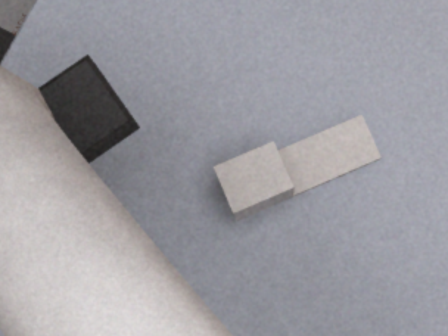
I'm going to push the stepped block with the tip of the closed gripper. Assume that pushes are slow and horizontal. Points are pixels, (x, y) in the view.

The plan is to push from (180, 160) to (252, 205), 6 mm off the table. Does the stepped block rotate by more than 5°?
Yes.
